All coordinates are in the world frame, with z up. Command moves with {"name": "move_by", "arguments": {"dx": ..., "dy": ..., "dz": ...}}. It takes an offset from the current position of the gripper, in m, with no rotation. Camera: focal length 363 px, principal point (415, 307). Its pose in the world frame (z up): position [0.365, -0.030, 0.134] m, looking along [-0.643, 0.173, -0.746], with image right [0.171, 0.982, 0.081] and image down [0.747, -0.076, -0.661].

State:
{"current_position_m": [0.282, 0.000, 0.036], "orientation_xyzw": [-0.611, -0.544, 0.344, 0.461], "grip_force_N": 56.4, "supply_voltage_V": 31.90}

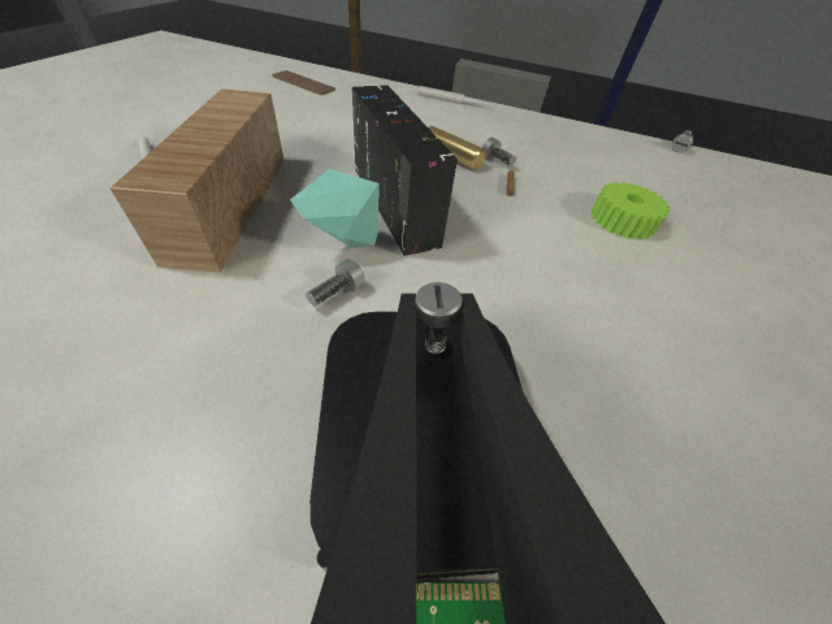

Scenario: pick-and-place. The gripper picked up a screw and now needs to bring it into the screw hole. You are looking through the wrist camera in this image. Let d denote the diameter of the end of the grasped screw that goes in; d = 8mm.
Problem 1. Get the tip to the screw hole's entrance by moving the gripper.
{"name": "move_by", "arguments": {"dx": 0.000, "dy": 0.003, "dz": -0.003}}
